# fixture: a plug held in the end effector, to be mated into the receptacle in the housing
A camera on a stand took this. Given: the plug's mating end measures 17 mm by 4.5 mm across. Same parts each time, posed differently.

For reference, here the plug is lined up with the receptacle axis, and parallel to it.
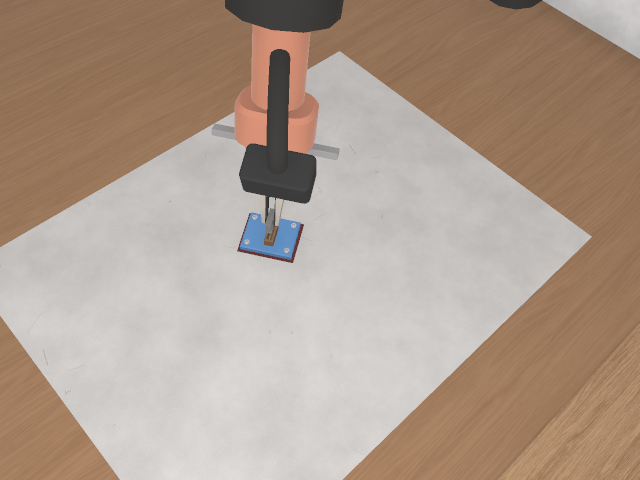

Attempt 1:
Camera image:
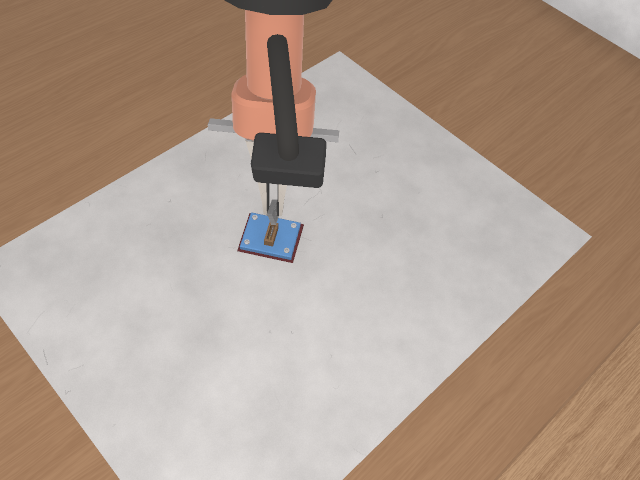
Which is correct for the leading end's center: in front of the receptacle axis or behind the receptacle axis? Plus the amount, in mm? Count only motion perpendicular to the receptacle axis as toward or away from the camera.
2 mm behind

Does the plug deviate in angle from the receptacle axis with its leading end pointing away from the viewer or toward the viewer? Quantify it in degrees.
14 degrees toward

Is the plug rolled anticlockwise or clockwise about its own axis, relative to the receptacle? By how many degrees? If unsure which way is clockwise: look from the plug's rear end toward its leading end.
1 degree anticlockwise
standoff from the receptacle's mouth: 19 mm

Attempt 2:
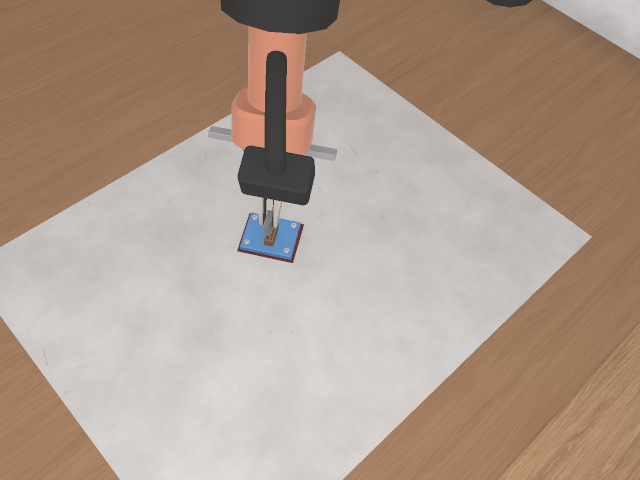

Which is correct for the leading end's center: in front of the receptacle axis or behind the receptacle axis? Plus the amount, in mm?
2 mm in front

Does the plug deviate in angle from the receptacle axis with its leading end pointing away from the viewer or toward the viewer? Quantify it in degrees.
2 degrees toward

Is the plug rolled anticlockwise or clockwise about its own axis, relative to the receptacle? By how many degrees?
1 degree anticlockwise
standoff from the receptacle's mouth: 11 mm

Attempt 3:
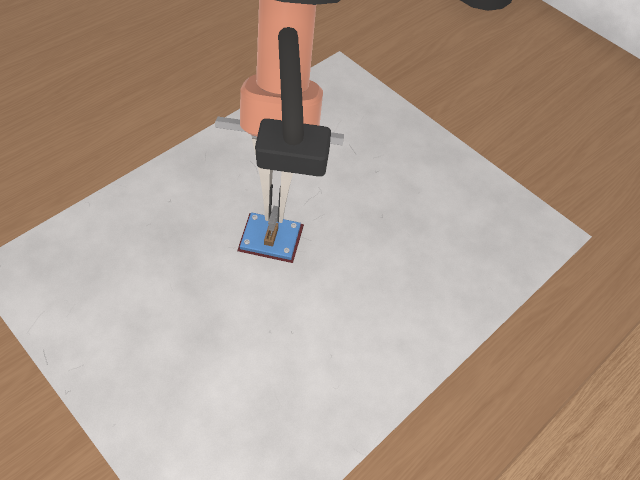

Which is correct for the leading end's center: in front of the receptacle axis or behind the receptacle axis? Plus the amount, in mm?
1 mm in front

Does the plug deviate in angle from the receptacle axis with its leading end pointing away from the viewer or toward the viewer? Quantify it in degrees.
1 degree away

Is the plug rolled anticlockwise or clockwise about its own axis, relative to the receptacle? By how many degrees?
1 degree clockwise
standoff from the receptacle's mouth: 17 mm

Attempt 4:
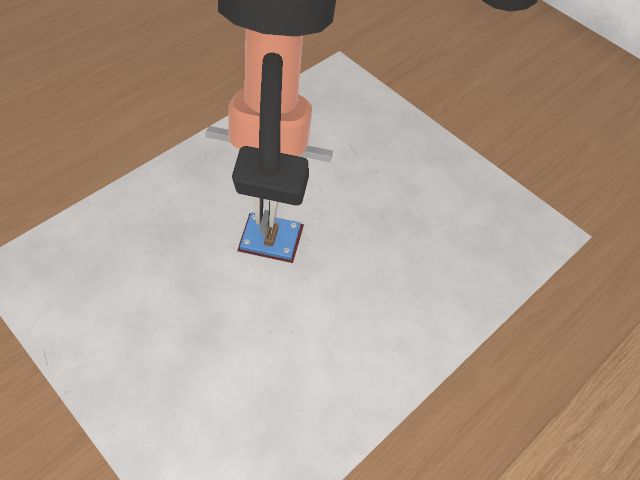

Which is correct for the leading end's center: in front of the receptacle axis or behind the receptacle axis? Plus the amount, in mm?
1 mm behind

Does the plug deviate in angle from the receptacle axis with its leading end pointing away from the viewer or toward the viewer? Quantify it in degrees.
5 degrees toward

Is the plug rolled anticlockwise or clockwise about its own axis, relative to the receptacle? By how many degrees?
0 degrees
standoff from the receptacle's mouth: 6 mm

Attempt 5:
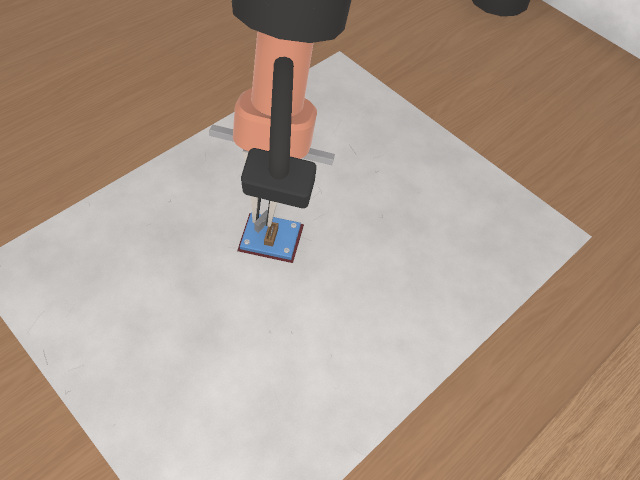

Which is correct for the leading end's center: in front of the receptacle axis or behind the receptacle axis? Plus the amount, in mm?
6 mm behind

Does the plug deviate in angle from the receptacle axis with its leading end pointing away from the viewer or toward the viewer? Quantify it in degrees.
1 degree away

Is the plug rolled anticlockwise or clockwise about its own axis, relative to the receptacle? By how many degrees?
23 degrees clockwise
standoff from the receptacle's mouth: 2 mm

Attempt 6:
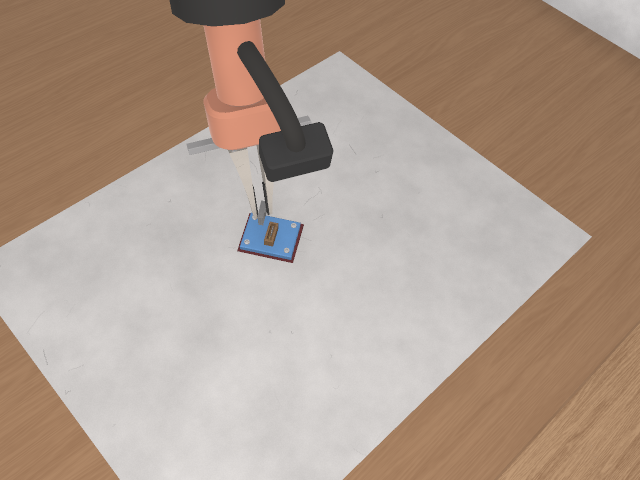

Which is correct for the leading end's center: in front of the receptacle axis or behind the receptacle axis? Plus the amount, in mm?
14 mm behind

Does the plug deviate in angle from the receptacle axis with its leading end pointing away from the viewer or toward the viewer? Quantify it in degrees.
0 degrees

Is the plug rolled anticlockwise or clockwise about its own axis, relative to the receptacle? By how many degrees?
4 degrees anticlockwise
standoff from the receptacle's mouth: 2 mm

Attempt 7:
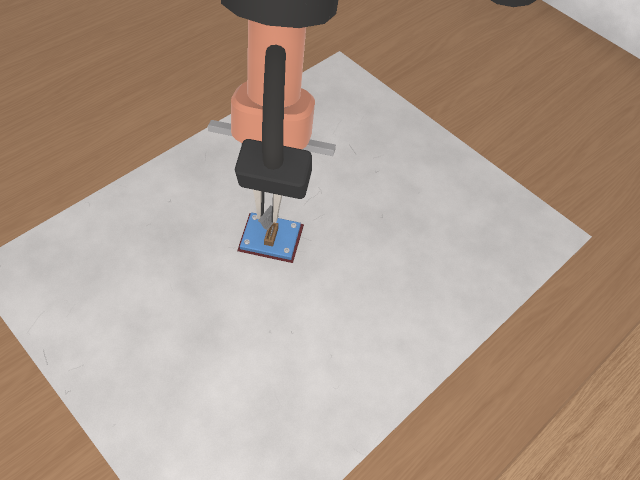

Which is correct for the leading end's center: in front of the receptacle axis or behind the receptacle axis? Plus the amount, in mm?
3 mm behind

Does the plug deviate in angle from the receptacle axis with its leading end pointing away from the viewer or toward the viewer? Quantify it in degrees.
5 degrees toward

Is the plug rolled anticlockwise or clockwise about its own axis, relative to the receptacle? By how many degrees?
24 degrees clockwise
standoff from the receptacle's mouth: 12 mm
